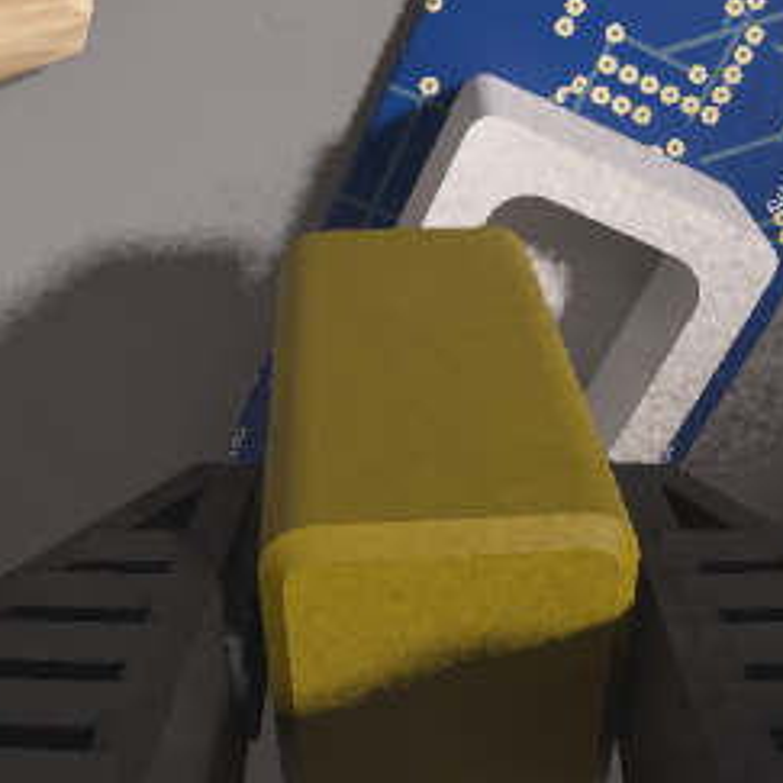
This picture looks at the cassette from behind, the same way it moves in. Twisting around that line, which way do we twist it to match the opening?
Clockwise.
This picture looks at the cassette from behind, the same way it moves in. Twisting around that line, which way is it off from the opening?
Counterclockwise.
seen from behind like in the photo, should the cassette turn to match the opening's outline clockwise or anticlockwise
clockwise
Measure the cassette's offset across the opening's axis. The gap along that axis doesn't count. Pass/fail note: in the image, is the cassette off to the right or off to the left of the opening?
Off to the left
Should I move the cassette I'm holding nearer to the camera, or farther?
I should move it farther.
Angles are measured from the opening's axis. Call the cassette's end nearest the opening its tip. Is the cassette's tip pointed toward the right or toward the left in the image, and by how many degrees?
Toward the left, 4°
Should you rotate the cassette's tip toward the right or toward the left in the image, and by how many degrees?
Toward the right, 4°
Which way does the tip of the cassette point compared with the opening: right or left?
Left
